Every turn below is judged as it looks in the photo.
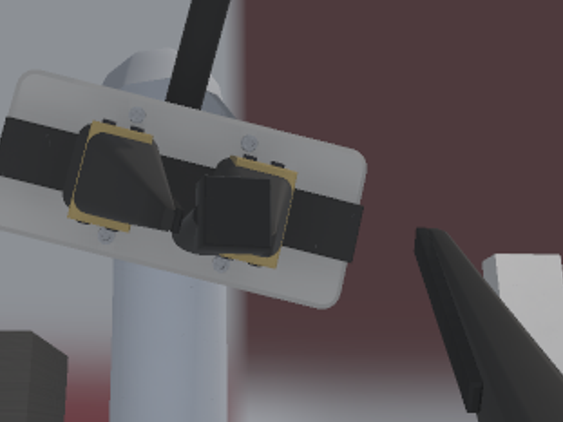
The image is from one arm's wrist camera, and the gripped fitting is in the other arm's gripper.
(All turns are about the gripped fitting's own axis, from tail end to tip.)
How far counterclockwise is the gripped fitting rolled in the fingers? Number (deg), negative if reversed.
+11.2
